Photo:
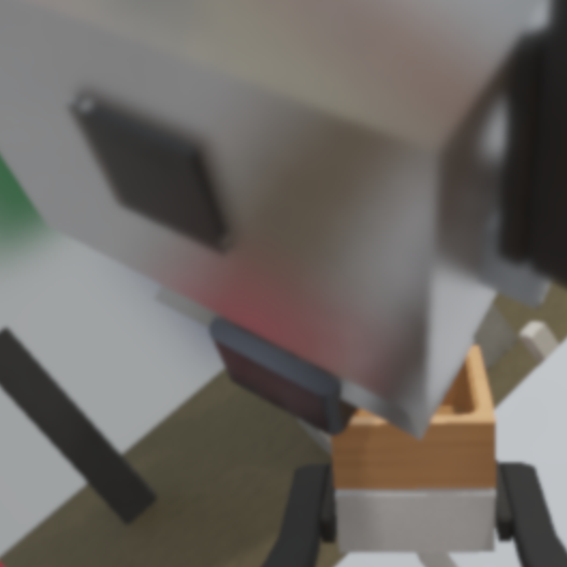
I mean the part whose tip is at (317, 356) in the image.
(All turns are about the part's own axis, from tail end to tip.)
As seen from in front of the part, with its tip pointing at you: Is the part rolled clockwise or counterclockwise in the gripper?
Clockwise
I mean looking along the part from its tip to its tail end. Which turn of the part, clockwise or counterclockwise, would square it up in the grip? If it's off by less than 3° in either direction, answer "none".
Counterclockwise
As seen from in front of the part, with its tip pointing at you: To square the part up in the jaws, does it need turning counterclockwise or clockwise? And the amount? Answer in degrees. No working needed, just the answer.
Counterclockwise, 15°
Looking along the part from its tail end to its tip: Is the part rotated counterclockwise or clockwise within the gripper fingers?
Counterclockwise
